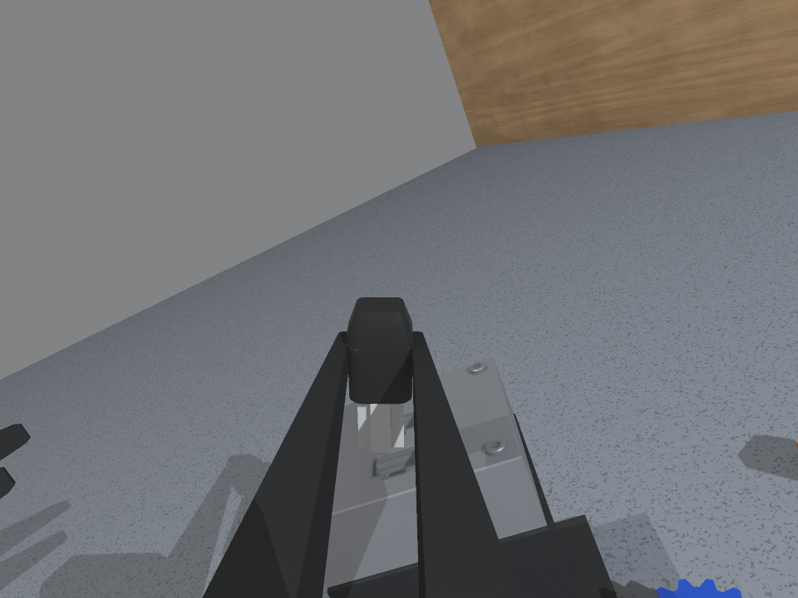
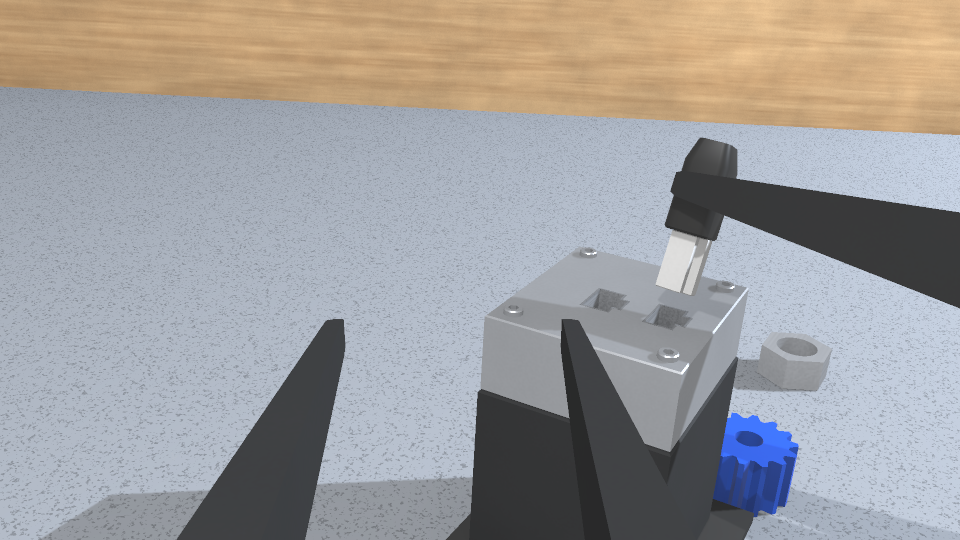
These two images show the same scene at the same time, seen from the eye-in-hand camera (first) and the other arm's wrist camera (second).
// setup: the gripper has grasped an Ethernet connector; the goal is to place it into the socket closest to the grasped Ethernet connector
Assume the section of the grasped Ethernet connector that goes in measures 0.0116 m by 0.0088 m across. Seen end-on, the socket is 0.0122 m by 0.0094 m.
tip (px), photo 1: (381, 439)
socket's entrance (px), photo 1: (394, 462)
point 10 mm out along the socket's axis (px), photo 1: (381, 432)
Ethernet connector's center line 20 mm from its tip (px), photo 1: (380, 374)
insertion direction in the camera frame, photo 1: [0.35, 0.87, 0.34]
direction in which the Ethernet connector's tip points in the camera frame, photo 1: [0.00, 0.91, 0.42]
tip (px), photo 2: (672, 289)
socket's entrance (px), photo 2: (665, 316)
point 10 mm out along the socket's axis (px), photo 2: (670, 282)
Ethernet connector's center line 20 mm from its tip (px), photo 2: (696, 215)
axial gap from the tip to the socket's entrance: 8 mm
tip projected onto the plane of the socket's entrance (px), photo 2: (668, 318)
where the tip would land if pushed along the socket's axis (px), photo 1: (393, 464)
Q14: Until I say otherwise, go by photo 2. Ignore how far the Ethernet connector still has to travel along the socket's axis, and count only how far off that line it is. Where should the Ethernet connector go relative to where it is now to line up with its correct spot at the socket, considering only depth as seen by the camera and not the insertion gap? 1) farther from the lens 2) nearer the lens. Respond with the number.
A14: 1
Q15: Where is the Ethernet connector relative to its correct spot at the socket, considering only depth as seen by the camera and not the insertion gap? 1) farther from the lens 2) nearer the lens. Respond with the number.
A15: 2
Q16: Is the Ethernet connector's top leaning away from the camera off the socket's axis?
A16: yes
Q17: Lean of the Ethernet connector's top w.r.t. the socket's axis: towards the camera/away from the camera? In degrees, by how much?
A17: 19.1° away
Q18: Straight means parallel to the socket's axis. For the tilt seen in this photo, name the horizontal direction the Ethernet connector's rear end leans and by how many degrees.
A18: Right, 9.0°
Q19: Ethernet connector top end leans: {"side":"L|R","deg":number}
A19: {"side":"R","deg":9.0}
